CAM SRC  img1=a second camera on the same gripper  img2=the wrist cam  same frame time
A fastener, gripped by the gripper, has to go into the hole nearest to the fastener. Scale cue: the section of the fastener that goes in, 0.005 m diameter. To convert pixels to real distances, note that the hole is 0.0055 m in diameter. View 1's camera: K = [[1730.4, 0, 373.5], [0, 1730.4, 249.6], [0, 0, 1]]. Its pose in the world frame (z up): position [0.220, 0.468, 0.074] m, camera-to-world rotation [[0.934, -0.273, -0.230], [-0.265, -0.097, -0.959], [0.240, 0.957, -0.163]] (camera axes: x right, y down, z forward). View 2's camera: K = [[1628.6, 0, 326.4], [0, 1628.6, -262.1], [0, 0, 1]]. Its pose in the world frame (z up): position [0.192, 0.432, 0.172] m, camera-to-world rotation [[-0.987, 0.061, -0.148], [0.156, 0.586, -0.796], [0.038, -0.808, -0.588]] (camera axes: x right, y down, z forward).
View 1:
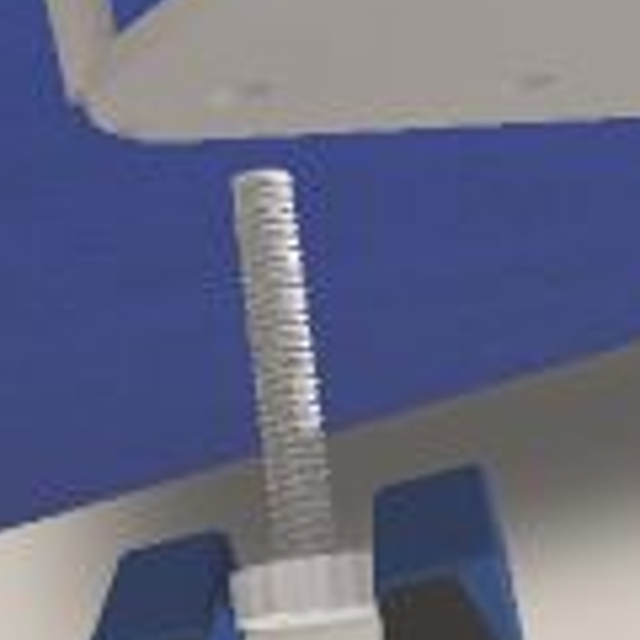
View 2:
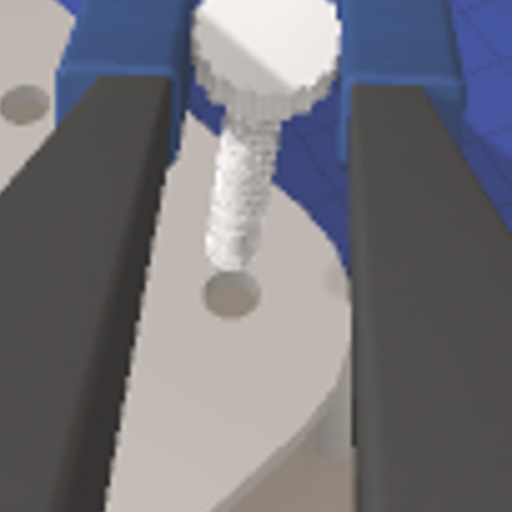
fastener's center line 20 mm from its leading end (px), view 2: [251, 132]
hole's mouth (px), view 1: [240, 94]
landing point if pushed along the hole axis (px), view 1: [239, 93]
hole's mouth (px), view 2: [231, 294]
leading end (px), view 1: [260, 178]
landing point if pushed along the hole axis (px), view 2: [231, 294]
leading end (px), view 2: [232, 247]
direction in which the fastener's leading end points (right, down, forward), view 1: [-0.14, -0.94, 0.30]
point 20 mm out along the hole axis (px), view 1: [297, 330]
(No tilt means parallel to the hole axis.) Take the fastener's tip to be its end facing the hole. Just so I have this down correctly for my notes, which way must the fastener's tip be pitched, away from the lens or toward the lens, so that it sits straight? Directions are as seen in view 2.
Toward
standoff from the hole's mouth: 7.3 mm
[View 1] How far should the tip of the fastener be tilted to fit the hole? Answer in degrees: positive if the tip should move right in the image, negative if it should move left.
-6°
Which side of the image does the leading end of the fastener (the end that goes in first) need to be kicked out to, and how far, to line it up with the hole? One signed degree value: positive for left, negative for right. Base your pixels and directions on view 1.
6°
